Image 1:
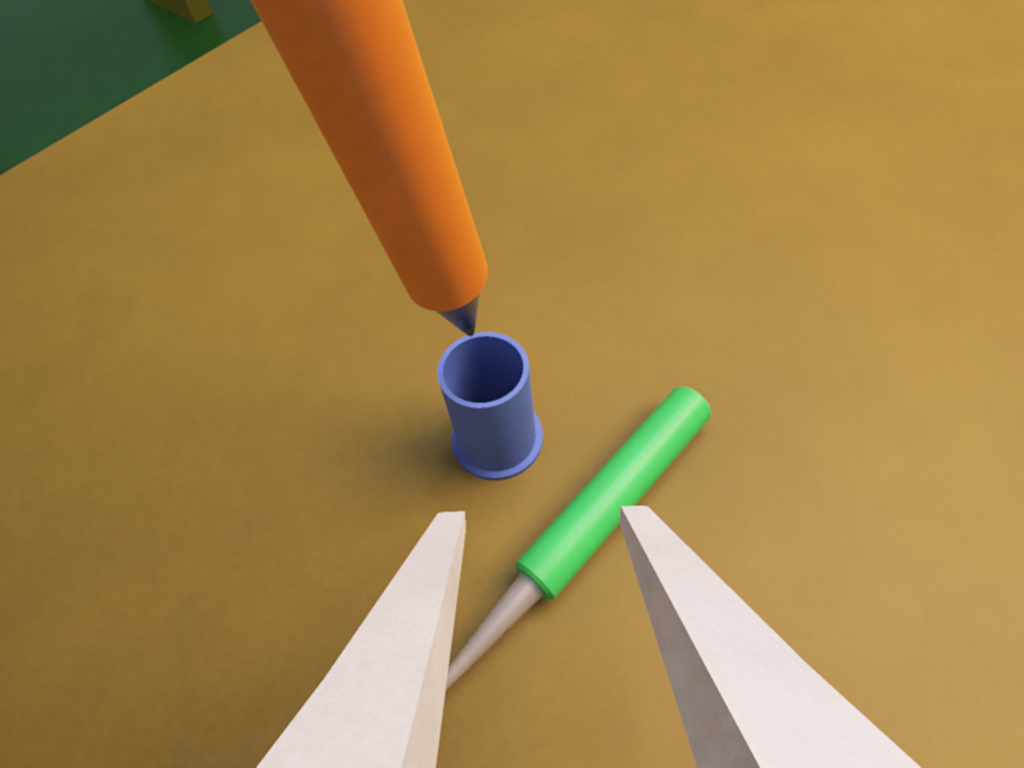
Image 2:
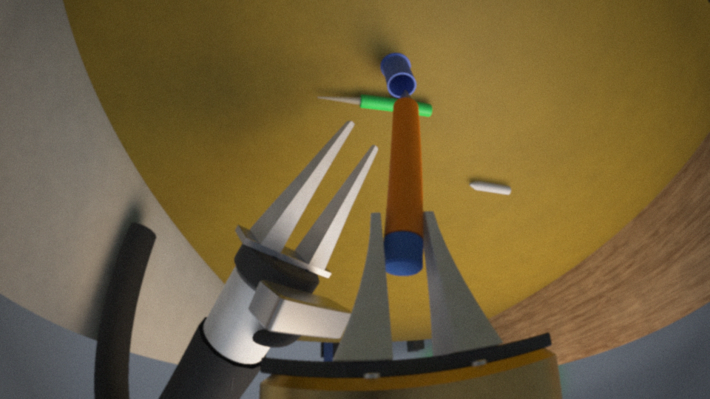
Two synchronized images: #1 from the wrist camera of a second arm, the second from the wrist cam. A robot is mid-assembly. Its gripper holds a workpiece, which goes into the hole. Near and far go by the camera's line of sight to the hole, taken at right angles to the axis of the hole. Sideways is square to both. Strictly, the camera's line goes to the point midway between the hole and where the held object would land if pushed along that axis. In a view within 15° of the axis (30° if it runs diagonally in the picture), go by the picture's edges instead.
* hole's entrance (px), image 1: (482, 368)
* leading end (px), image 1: (470, 333)
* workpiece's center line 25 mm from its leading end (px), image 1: (445, 273)
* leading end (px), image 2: (405, 90)
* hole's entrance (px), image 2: (401, 85)
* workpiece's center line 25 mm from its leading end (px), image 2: (405, 108)
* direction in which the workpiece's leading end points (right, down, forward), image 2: [0.14, -0.79, 0.60]
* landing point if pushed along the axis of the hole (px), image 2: (402, 83)
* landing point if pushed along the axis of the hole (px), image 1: (477, 362)

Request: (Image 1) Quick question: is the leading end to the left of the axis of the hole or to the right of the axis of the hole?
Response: left

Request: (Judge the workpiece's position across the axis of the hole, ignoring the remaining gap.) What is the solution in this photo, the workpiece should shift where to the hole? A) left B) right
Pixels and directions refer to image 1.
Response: B

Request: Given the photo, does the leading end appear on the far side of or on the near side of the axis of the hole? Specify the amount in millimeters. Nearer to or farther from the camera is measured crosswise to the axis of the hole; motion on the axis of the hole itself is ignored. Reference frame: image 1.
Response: 2.1 mm to the far side

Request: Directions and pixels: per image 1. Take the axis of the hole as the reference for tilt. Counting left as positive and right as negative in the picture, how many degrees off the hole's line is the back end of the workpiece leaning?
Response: 6°

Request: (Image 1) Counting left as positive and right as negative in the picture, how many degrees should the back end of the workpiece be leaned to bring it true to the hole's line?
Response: -6°

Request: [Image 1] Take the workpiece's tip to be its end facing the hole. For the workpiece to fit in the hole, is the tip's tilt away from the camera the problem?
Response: Yes

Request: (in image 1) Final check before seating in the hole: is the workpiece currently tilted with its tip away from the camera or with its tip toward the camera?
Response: It is tilted with its tip 6° away from the camera.
